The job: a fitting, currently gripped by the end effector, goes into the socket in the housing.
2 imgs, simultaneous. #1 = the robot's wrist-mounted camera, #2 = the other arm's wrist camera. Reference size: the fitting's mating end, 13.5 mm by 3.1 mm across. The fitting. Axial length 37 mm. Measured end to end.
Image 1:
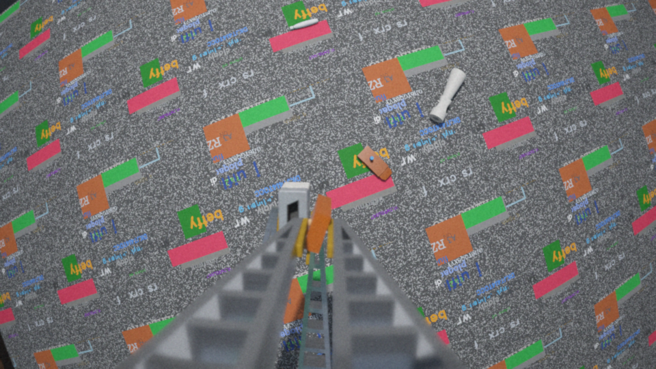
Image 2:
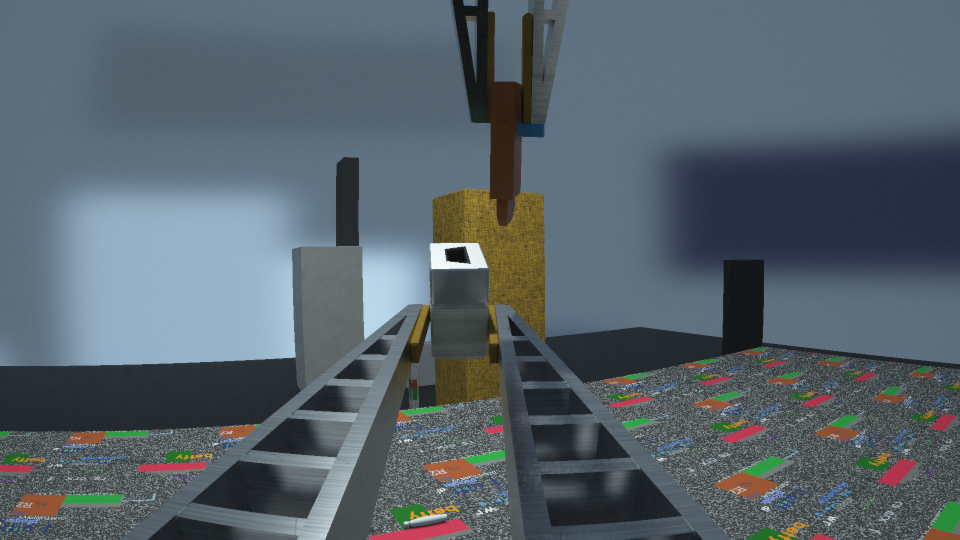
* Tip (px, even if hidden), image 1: (320, 207)
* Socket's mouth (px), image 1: (292, 217)
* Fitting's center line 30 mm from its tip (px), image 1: (317, 227)
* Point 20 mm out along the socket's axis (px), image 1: (287, 230)
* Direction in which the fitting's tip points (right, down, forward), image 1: [0.01, -0.19, 0.98]
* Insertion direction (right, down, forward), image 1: [0.01, -0.20, 0.98]
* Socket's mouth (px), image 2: (456, 254)
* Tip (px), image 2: (505, 222)
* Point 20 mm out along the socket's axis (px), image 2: (456, 177)
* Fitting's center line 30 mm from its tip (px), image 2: (507, 111)
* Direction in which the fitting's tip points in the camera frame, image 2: [-0.01, 0.96, 0.29]
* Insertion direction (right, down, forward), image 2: [-0.01, 0.96, 0.29]
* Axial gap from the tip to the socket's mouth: 7 mm
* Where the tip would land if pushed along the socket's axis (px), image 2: (504, 247)
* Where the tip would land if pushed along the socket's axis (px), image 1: (320, 203)
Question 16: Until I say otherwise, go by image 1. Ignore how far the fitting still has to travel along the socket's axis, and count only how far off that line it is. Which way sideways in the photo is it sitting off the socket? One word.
right
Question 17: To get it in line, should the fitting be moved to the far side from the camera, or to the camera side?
To the far side from the camera, 10 mm.
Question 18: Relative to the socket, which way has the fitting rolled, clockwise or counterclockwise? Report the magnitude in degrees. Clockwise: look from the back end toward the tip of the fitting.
Clockwise, 17°
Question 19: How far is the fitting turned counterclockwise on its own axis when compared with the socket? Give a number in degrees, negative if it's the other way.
-17
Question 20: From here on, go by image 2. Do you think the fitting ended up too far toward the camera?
No
